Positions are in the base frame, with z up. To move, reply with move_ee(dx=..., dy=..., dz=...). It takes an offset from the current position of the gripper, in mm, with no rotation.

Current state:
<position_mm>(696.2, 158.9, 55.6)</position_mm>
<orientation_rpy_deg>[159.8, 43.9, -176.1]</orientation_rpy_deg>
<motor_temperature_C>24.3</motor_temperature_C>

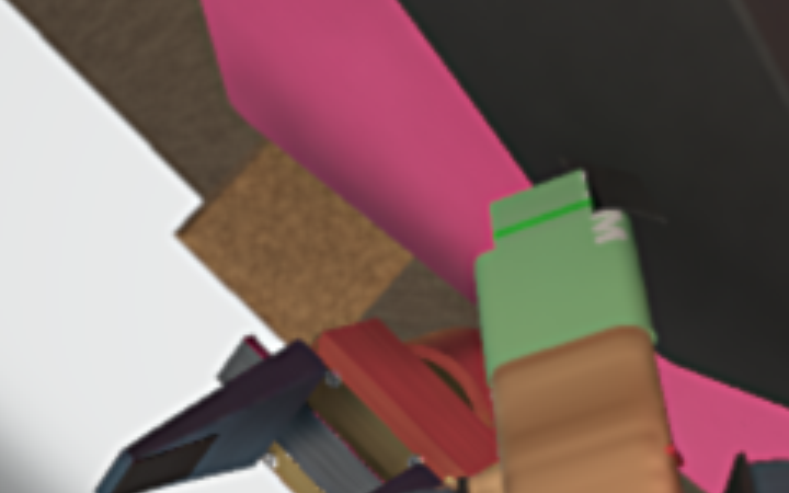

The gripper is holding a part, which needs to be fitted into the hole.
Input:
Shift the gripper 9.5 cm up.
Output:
move_ee(dx=0.0, dy=0.0, dz=95.0)
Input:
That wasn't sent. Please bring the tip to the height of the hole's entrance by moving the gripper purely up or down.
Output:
move_ee(dx=0.0, dy=0.0, dz=-4.1)
